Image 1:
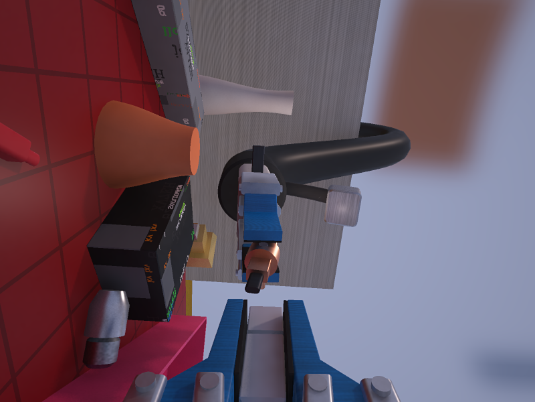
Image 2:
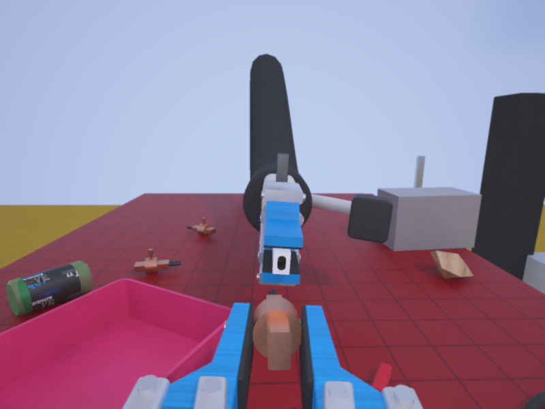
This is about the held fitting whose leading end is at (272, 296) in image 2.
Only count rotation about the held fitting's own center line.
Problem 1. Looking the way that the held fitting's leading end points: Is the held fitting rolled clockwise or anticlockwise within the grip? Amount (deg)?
Anticlockwise, 0.5°
